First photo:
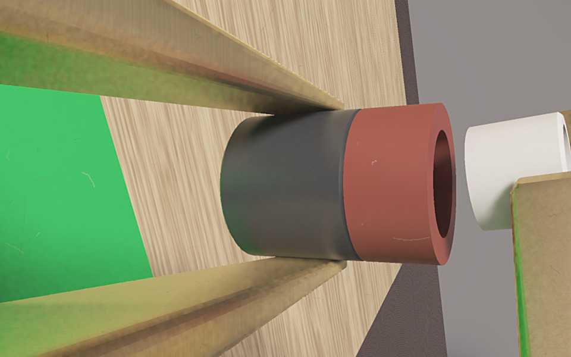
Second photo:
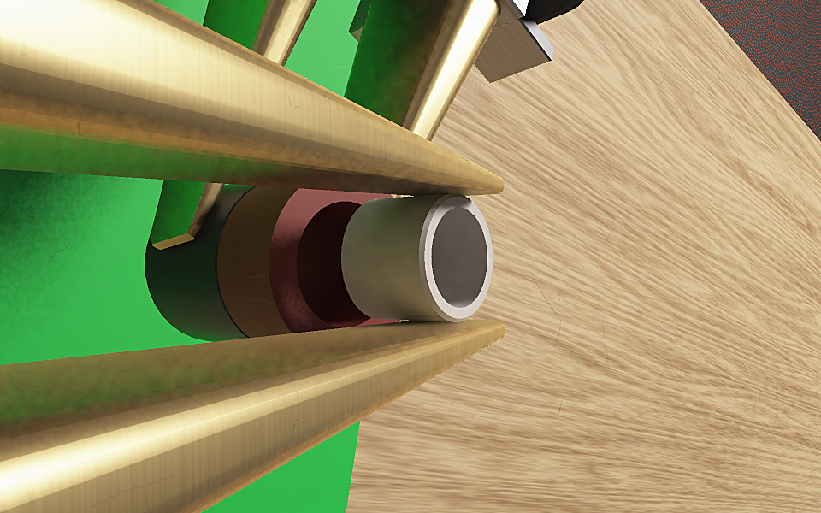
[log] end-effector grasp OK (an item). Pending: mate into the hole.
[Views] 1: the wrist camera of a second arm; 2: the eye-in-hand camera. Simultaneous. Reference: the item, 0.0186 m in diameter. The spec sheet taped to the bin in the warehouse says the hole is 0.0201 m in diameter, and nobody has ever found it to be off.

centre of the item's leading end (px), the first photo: (478, 178)
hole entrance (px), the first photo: (443, 183)
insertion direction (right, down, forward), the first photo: [-0.90, 0.02, 0.44]
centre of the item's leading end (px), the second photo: (381, 259)
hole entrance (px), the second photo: (347, 264)
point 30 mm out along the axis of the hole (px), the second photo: (494, 264)
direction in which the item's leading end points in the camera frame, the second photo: [-0.79, 0.02, 0.61]
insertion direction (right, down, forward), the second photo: [-0.70, 0.00, 0.71]
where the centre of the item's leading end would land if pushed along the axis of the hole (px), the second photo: (355, 259)
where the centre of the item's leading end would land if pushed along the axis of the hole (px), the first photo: (442, 179)

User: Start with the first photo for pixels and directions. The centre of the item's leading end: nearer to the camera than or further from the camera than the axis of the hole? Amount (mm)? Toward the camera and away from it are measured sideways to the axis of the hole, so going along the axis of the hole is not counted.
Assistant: 1.5 mm nearer

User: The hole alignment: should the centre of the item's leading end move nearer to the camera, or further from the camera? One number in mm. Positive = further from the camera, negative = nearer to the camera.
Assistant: 1.5

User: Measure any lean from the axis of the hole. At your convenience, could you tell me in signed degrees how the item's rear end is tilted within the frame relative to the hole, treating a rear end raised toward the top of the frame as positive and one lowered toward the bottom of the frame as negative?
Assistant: +6°

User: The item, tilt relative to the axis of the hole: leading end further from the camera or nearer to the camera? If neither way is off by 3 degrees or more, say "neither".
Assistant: further

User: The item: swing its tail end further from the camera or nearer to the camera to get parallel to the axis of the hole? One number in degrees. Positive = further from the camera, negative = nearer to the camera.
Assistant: 5

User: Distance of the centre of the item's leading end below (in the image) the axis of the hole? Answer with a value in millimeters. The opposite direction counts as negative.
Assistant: -0.9

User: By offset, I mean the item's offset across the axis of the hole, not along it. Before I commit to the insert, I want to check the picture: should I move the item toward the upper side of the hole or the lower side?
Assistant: Move it toward the lower side in the picture.

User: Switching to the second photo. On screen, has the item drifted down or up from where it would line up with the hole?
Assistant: Up
